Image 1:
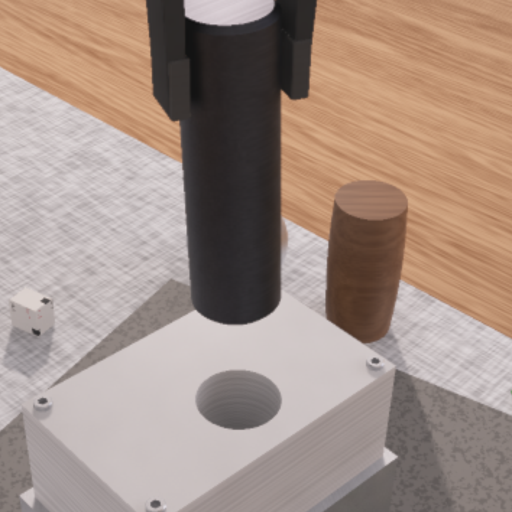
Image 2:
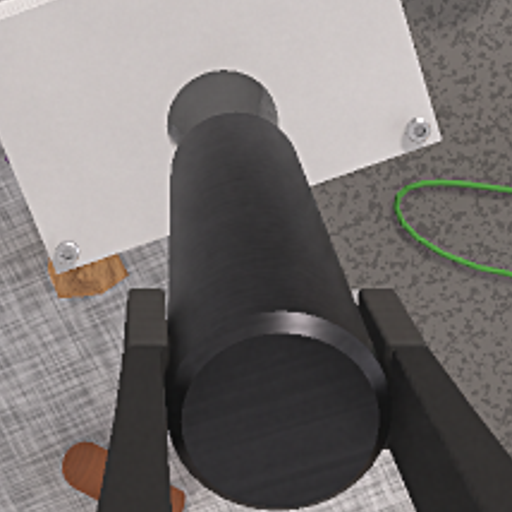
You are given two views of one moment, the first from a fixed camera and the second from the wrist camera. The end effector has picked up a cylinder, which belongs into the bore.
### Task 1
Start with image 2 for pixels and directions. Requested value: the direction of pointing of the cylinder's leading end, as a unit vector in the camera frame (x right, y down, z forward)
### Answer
[0.04, -0.27, 0.96]
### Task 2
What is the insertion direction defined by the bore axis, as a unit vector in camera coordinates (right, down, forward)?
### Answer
[0.00, -0.27, 0.96]
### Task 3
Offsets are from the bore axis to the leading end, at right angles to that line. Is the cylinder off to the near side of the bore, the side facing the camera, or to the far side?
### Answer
near
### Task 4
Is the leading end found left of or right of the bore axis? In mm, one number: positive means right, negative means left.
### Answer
-0.8
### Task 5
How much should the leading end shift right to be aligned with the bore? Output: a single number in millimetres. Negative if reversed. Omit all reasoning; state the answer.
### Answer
0.8
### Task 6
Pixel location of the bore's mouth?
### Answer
(222, 124)
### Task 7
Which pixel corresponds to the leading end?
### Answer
(234, 172)
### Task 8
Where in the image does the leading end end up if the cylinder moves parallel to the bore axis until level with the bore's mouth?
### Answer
(218, 121)
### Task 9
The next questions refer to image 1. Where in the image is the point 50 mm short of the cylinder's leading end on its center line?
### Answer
(232, 172)
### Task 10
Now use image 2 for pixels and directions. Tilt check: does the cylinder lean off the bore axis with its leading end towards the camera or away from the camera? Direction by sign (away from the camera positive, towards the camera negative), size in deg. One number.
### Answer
1
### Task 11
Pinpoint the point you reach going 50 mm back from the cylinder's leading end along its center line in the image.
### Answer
(250, 257)
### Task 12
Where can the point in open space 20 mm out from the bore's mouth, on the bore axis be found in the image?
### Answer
(229, 145)
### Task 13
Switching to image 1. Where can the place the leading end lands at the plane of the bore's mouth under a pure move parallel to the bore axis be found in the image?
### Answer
(234, 397)
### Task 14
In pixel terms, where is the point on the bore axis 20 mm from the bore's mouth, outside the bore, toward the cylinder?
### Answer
(239, 356)
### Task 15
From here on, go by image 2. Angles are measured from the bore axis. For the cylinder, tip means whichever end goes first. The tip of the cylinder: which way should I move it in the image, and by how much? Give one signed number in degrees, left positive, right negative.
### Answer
2°
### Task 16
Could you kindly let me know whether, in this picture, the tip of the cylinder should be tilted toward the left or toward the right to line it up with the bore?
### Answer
The tip should be tilted toward the left.
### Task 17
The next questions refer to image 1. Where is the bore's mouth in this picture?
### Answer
(238, 398)
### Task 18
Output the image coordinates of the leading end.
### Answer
(236, 300)
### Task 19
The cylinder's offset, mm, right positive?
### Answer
-1.5 mm
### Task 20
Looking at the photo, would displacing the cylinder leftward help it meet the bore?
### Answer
No
